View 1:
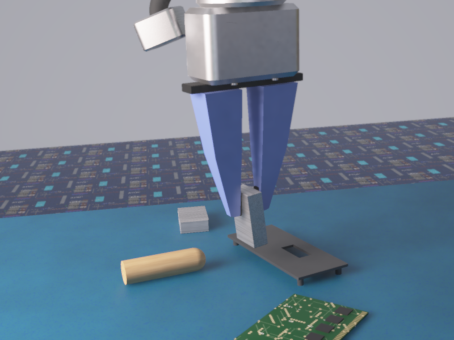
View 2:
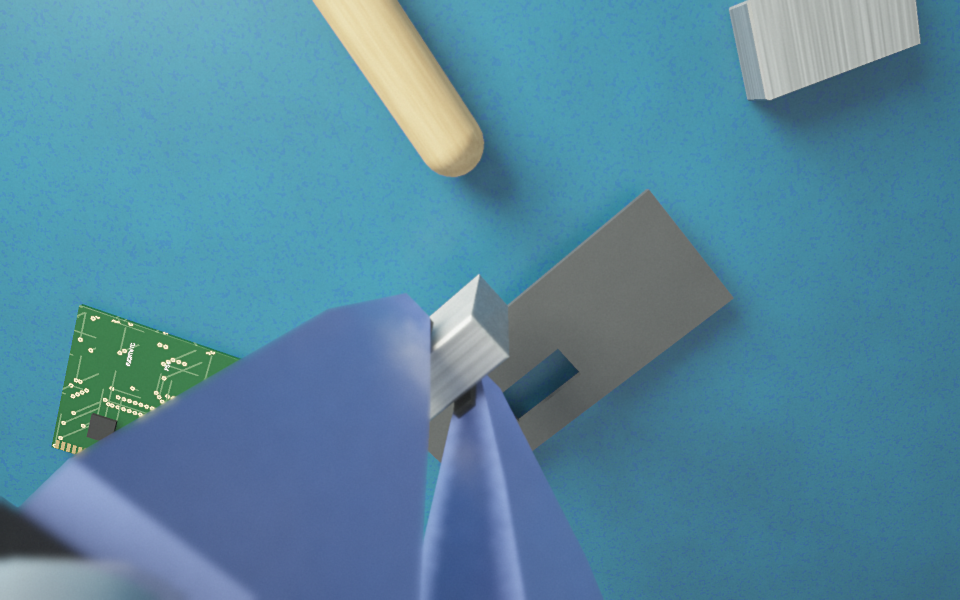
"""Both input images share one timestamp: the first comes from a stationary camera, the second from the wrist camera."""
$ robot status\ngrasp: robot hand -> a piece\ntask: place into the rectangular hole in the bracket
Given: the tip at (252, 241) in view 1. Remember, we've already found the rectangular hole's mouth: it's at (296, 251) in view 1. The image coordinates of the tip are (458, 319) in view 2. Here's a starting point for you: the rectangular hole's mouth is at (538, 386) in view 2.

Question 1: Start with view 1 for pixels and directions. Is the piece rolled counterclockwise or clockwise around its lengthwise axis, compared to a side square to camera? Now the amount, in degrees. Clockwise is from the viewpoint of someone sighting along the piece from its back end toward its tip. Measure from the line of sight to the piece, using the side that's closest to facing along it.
27° counterclockwise

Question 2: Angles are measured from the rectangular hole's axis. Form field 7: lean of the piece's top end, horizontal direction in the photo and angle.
Left, 5°

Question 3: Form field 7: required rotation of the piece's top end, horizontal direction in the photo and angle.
Right, 5°

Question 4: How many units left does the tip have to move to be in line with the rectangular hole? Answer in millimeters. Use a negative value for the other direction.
-35

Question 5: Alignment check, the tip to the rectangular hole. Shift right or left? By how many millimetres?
35 mm right

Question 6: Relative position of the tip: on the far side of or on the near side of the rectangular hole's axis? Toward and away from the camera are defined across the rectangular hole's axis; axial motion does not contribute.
Near side

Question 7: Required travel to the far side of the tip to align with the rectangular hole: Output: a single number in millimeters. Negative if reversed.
21

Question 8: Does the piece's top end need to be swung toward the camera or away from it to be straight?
The top end needs to be swung away from the camera.

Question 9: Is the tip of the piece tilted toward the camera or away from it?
away

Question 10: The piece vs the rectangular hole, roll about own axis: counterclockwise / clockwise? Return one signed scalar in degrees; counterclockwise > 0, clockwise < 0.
0
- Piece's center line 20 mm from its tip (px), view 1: (249, 218)
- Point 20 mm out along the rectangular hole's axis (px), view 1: (295, 228)
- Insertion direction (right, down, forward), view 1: [0.05, 0.96, 0.26]
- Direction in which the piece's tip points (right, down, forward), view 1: [0.13, 0.95, 0.30]
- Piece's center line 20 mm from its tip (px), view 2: (452, 341)
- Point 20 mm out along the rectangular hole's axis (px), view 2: (545, 416)
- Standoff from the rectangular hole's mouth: 18 mm
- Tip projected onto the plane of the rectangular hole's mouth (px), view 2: (459, 300)
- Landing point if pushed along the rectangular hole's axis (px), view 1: (253, 261)
